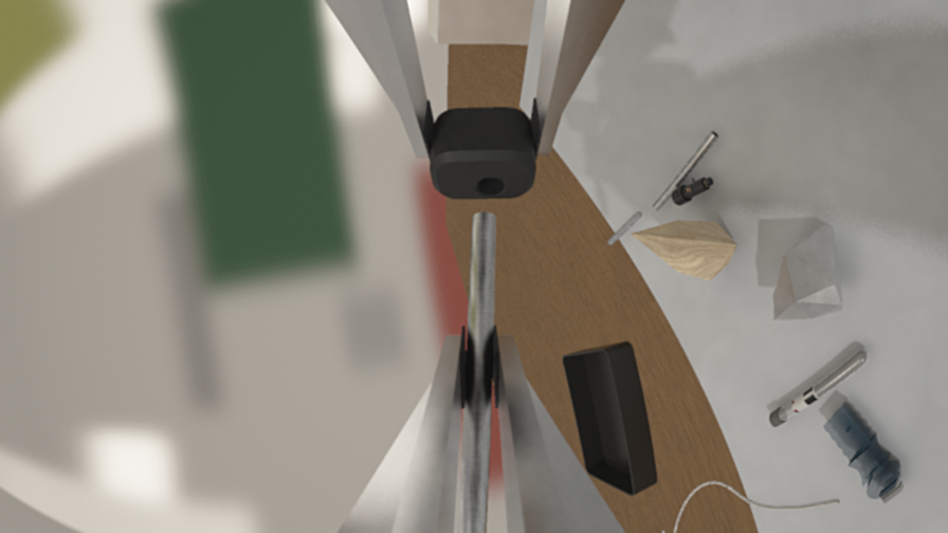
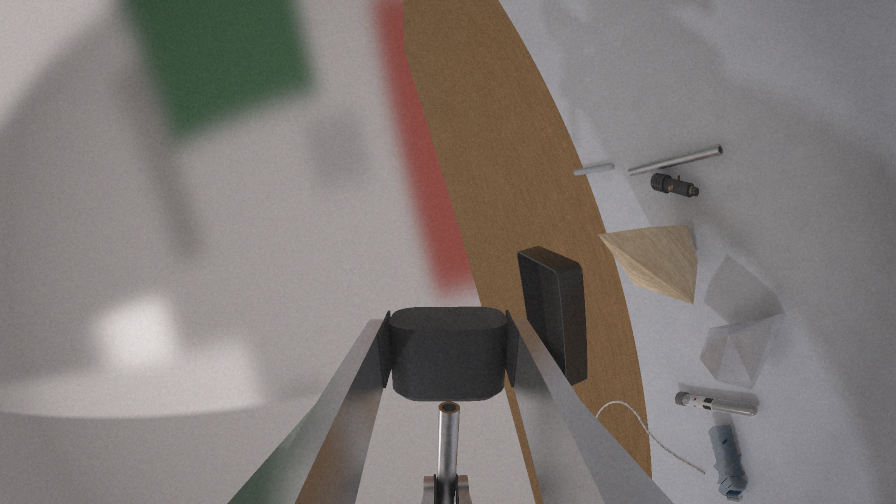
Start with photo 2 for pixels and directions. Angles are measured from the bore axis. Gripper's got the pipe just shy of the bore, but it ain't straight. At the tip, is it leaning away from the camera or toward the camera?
Toward
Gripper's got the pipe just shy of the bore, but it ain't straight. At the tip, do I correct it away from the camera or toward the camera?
Away
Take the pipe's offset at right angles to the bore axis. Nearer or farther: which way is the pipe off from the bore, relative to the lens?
Farther
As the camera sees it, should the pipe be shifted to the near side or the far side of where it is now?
the near side
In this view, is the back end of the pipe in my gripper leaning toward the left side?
Yes
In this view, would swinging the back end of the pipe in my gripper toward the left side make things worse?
Yes
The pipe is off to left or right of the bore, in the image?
Left
